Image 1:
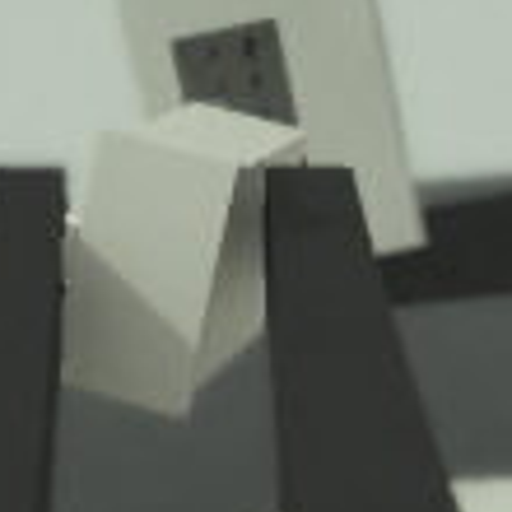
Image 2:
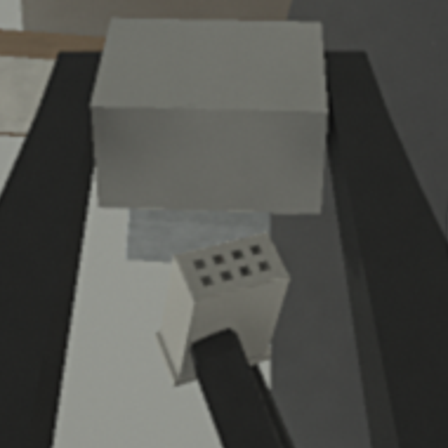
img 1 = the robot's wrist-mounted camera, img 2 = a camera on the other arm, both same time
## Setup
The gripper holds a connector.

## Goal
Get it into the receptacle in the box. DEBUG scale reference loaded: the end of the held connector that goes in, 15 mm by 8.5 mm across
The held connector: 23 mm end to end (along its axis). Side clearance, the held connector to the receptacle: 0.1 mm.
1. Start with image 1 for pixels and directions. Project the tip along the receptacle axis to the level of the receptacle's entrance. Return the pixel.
[232, 150]
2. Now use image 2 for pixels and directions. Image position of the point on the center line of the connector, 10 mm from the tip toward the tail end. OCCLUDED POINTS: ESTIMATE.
[222, 303]
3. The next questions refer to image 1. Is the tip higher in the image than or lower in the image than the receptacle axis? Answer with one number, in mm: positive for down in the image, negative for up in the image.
2.6
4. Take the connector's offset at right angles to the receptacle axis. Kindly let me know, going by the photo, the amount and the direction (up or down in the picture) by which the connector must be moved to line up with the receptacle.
Up, 2.6 mm
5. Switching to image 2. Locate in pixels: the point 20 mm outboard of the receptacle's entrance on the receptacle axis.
[215, 265]
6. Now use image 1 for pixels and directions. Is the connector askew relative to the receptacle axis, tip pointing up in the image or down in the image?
down
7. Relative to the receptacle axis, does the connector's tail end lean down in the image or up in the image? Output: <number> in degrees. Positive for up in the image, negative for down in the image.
5.2
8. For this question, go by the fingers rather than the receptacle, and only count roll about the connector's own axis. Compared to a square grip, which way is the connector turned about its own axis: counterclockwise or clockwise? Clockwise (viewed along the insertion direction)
clockwise
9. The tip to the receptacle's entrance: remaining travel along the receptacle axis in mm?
21.1 mm
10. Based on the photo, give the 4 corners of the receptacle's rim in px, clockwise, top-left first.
[169, 40], [275, 17], [314, 197], [210, 219]
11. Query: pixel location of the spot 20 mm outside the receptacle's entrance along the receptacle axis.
[241, 177]
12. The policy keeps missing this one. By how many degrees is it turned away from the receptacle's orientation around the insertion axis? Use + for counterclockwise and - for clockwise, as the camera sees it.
-24.8°
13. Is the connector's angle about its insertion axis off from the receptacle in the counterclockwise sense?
No.
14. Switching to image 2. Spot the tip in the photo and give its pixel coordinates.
[232, 265]
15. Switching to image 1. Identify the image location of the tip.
[229, 216]
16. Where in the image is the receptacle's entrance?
[242, 119]
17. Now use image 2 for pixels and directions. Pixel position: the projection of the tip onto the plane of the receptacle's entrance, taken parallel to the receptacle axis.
[233, 148]
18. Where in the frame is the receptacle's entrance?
[215, 153]
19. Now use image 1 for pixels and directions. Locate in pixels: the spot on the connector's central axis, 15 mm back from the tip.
[175, 251]
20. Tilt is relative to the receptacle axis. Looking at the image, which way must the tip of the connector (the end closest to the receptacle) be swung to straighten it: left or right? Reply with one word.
left
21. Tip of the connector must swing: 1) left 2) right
1
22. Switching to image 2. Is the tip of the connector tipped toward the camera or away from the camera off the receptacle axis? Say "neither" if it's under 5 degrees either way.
toward
